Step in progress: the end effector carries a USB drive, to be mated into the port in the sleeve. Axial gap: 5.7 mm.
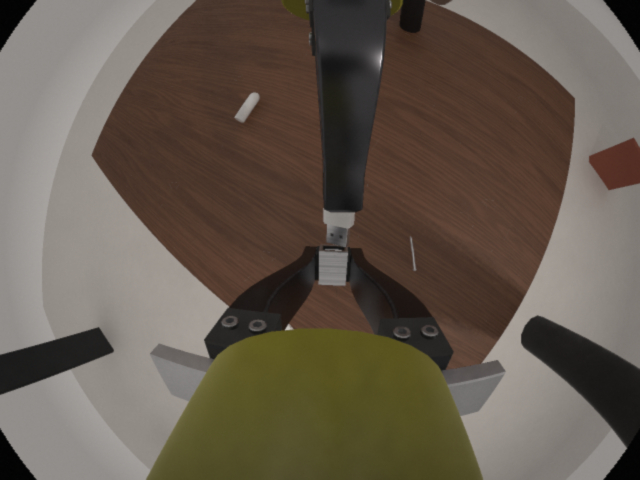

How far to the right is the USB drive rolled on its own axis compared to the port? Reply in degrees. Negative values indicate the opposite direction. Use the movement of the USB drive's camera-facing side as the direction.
-24

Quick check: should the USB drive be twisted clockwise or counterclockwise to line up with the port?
counterclockwise

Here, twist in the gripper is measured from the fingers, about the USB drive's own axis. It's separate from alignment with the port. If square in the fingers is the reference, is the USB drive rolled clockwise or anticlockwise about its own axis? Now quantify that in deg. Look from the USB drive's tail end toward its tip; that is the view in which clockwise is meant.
Clockwise, 28 degrees

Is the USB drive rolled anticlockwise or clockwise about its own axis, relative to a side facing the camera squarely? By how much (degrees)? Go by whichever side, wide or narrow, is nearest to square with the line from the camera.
Clockwise, 23 degrees
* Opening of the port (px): (333, 248)

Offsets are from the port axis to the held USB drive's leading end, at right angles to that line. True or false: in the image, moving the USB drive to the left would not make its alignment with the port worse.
True

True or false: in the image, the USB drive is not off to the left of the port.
True
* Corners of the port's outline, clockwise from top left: (323, 245), (344, 246), (344, 250), (322, 249)

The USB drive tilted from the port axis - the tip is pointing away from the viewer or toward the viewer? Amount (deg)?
Away, 1 degree

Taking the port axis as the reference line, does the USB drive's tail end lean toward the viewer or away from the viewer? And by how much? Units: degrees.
Toward, 1 degree
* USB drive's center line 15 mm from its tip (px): (338, 218)
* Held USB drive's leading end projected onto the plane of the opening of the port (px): (337, 252)

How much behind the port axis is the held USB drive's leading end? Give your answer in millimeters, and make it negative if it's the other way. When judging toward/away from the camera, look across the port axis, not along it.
-4.9
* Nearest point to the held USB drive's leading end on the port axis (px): (333, 239)
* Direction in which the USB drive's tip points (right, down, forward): [-0.01, 0.89, 0.46]
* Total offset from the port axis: 5.4 mm
